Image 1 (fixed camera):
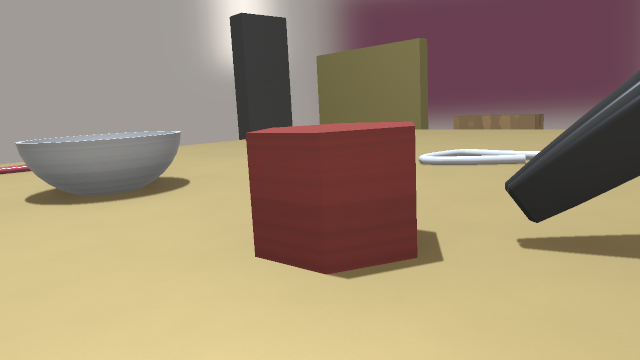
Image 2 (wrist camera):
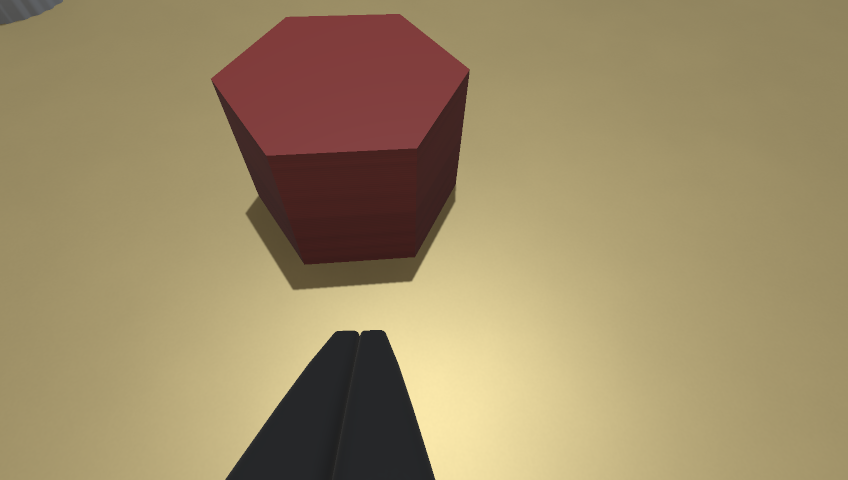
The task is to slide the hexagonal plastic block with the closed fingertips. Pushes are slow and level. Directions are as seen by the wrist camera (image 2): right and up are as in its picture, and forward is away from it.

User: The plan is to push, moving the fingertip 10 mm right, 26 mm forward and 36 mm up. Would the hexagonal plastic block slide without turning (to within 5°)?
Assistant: No.

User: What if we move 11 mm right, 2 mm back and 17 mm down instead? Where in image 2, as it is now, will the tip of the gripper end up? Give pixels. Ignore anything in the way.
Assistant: [410, 440]

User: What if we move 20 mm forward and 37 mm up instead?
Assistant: [372, 197]

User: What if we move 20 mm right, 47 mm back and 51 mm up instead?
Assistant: [477, 23]

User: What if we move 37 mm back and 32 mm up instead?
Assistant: [324, 191]
